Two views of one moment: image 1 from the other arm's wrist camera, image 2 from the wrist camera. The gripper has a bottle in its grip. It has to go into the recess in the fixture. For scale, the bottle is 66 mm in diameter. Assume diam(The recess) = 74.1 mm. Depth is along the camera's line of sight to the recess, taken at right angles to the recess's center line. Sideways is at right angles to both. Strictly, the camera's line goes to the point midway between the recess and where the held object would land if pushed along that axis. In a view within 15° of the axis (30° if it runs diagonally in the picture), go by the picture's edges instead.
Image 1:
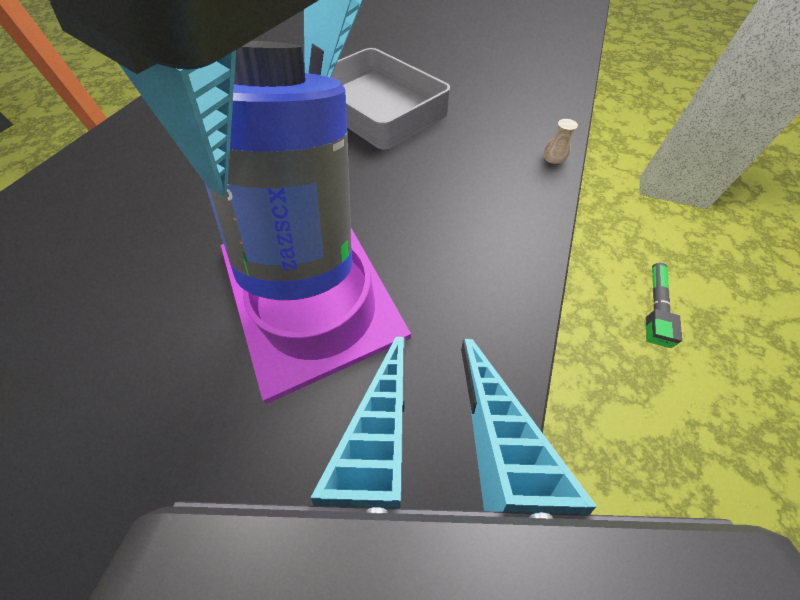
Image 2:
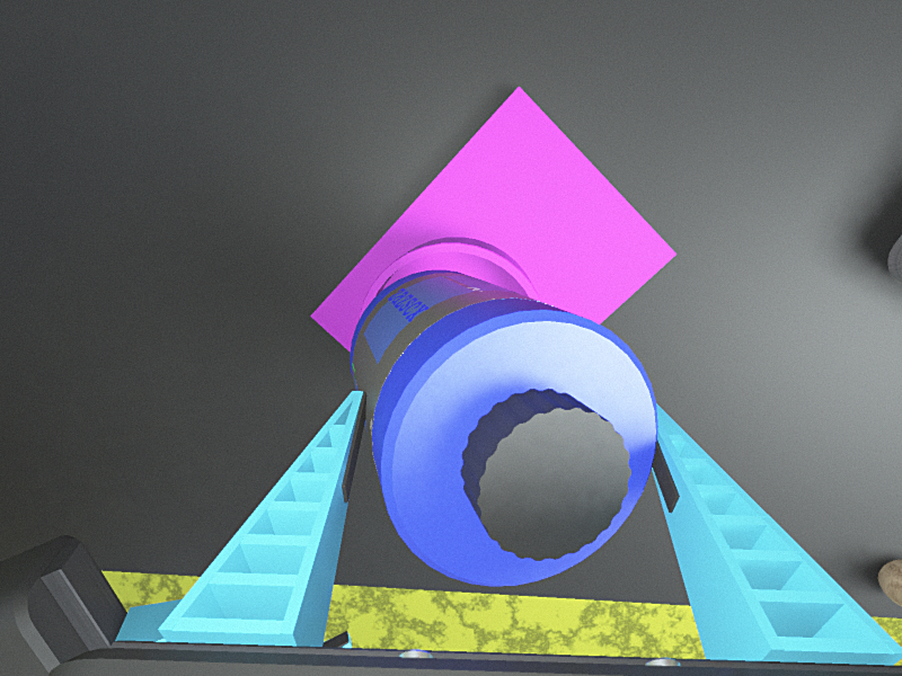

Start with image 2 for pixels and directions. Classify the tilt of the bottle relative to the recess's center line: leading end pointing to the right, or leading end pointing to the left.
left
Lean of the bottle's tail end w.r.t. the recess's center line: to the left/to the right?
right
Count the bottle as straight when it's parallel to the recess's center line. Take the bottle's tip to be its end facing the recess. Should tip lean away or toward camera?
toward
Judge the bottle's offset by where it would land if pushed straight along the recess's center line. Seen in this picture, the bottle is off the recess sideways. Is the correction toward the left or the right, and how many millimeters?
Toward the right, 4.5 mm
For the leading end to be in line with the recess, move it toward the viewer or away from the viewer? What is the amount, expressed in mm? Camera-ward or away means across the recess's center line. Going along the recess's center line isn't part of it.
toward, 1.7 mm
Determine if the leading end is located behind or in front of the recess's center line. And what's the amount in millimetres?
behind, 1.7 mm
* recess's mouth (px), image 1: (307, 280)
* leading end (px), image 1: (295, 266)
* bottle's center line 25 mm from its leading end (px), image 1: (288, 227)
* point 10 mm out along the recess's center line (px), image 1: (303, 270)
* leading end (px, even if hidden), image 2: (436, 354)
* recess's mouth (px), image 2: (451, 339)
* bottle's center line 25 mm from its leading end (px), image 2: (452, 372)
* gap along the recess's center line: 20.2 mm
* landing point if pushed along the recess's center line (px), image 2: (440, 340)
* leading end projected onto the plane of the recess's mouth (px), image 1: (304, 286)
